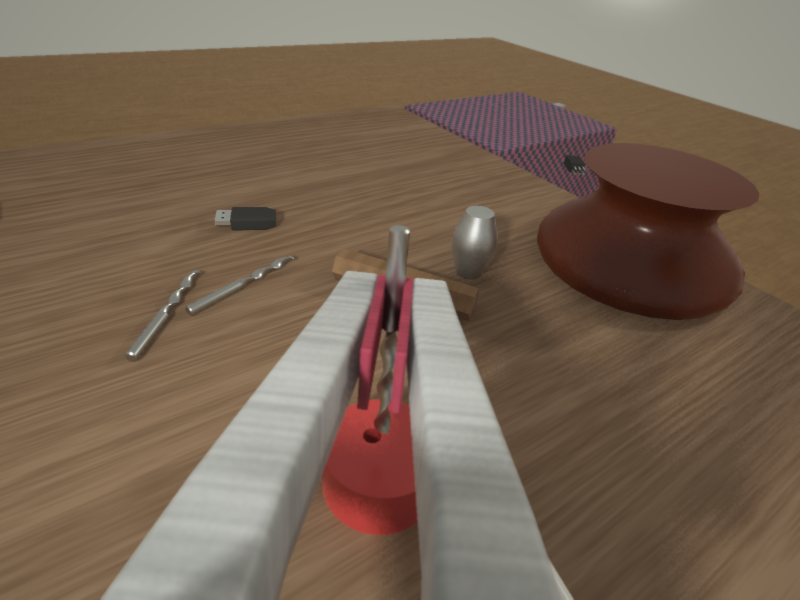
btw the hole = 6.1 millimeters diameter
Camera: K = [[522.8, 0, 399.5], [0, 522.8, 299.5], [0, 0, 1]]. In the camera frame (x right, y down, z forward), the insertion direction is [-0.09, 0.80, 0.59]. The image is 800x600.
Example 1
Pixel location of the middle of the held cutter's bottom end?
(381, 429)
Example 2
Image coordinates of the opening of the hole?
(372, 435)
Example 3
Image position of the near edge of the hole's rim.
(371, 443)
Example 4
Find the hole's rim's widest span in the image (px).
19 px
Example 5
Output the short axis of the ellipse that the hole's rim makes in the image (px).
15 px
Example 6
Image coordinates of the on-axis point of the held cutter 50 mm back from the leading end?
(395, 281)
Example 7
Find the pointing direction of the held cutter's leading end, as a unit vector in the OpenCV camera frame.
[-0.09, 0.89, 0.45]
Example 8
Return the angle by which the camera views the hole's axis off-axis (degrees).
39°
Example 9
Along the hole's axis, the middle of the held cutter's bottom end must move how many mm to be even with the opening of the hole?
10 mm
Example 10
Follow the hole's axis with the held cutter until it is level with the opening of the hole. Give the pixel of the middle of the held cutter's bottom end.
(379, 450)
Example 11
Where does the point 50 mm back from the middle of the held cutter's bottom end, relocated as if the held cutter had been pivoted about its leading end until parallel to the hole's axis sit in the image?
(394, 297)
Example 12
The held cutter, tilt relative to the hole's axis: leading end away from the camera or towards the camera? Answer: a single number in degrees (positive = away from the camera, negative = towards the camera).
-9
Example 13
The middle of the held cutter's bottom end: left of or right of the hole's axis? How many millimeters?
Right, 3 mm
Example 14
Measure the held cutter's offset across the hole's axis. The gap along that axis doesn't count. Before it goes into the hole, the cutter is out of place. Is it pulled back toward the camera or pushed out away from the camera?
Pulled back
